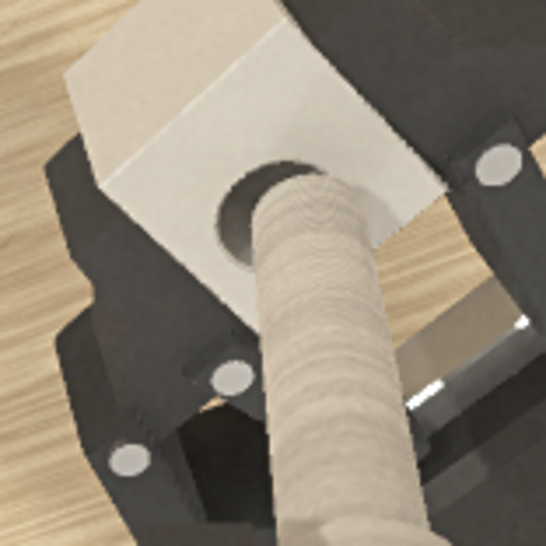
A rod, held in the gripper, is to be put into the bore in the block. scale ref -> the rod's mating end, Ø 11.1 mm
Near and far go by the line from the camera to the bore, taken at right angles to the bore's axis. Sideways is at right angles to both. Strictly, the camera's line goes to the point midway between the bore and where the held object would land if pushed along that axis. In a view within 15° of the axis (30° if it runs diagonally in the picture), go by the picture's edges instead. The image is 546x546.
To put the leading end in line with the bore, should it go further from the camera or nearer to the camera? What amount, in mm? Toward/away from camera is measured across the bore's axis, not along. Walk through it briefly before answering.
Leading end at (307, 218), bore at (278, 218)
Gap along the axis ≈ 3.5 mm
Pushed straight in, it lands at (299, 203)
Its miss has a component of 3.5 px nearer to the camera
Scale that way ≈ 8.33 px/mm
Offset = 3.5 / 8.33 = 0.4 mm
Answer: further, 0.4 mm
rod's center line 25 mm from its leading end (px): (326, 356)
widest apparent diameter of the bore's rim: 125 px
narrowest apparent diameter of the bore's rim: 102 px
